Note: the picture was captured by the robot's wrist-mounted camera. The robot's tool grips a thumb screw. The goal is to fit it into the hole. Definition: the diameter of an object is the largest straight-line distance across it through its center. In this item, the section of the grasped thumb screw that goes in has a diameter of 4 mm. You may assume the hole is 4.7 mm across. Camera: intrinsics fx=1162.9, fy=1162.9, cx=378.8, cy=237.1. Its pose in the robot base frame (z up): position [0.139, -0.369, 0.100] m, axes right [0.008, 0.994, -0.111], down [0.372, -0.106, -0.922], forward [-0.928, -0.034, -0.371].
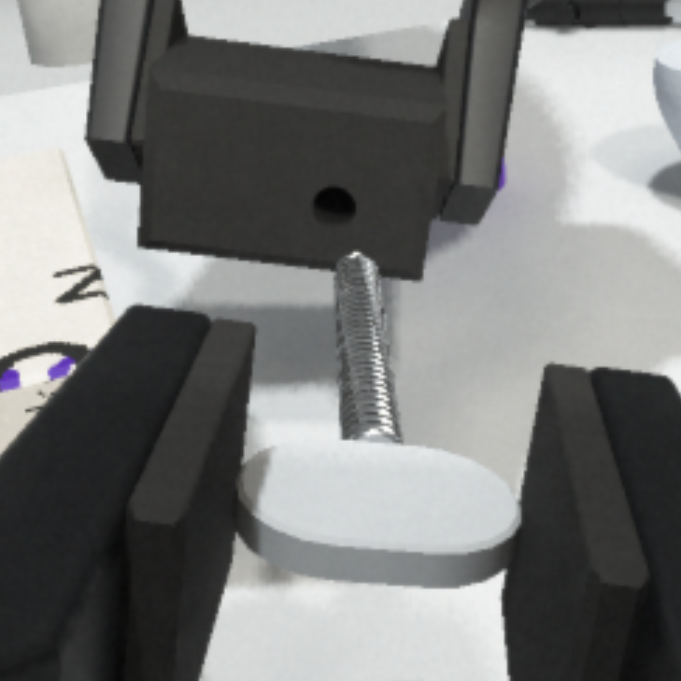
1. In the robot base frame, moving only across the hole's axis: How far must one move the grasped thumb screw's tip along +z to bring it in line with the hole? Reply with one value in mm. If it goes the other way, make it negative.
-0.2

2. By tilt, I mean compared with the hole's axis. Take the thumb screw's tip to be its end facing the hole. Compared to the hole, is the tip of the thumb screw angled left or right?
Left.

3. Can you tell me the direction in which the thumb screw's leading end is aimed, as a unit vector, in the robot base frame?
[-1.00, -0.05, -0.06]

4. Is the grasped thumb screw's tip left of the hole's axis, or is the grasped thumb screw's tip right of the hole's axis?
right

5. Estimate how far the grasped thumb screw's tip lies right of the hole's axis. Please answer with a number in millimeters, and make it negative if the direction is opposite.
2.7

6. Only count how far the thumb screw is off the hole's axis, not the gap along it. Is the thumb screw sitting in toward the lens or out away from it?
in

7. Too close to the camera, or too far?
Too close.

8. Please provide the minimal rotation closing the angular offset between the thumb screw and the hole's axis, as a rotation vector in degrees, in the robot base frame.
[0, 0, -3]

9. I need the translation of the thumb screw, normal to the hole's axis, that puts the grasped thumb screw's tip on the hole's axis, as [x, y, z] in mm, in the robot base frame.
[0.0, -2.8, -0.2]
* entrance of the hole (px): (334, 207)
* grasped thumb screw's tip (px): (356, 273)
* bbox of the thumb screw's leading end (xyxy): [334, 252, 377, 293]
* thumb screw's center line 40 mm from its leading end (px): (379, 520)
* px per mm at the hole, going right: 9.5
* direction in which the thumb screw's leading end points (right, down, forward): [-0.05, -0.31, 0.95]
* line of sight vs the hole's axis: 17 degrees
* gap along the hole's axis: 21.7 mm
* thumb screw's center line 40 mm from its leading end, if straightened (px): (342, 521)
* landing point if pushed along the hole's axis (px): (359, 203)
